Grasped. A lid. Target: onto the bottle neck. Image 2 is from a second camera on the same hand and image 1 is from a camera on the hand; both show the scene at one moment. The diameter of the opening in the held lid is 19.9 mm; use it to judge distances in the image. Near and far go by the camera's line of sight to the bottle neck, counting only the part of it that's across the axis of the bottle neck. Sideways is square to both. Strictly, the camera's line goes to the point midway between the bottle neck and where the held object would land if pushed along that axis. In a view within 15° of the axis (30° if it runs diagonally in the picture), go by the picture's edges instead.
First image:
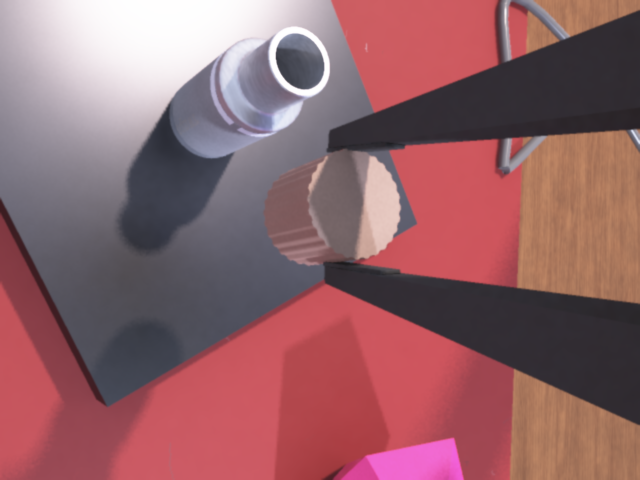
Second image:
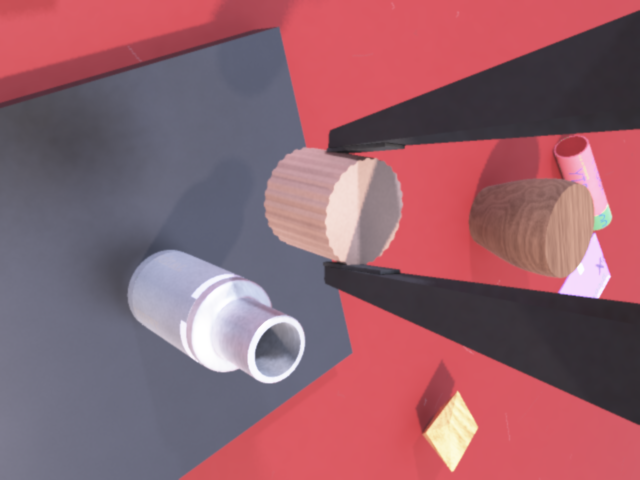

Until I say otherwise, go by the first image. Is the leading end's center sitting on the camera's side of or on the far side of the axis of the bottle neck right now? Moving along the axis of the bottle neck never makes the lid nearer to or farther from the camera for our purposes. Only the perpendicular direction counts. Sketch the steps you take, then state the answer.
The first image: leading end at (308, 216), bottle neck at (300, 61)
The second image: leading end at (304, 197), bottle neck at (278, 349)
Let g be the gap along the axis, d the offset away from the first image's camera, and s the offset downward in the first image
s ≈ 37.9 mm
In the first image it looks -18.3 mm out along the axis: 0.59 g + 0.79 d - 0.15 s = -18.3
In the second image it looks -12.6 mm out along the axis: 0.68 g - 0.45 d - 0.59 s = -12.6
Solving: g = 2.5 mm, d = -17.9 mm
So: Camera's side
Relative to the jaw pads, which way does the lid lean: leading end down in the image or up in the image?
Down
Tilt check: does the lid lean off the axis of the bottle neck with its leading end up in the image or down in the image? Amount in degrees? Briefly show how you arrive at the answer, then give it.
Leading end at (308, 216)
20 mm back along its center line: (350, 205)
If it were straight, that would be at (352, 207)
The difference has a component of 3.1 px up in the image
At about 4.29 px/mm, that's 3.1 / 4.29 = 0.7 mm
Its rear end leans asin(0.7 / 20) = 2° that way, so its leading end points down in the image
So: 2° down
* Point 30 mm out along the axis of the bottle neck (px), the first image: (367, 19)
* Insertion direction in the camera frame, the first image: [-0.53, 0.07, 0.84]
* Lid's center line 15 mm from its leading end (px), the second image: (344, 207)
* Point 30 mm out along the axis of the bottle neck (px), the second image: (354, 391)
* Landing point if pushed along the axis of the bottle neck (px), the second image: (298, 195)
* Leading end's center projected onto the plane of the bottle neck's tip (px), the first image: (303, 217)
